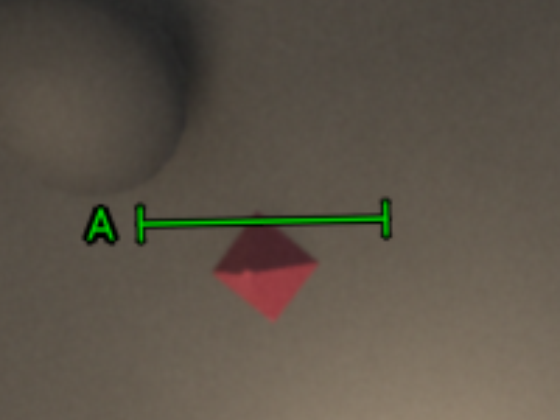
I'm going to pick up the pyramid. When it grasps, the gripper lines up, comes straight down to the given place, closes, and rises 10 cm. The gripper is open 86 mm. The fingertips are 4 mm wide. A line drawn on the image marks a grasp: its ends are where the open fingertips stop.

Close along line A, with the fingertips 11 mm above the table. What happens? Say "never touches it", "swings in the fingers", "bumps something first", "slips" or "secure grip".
never touches it
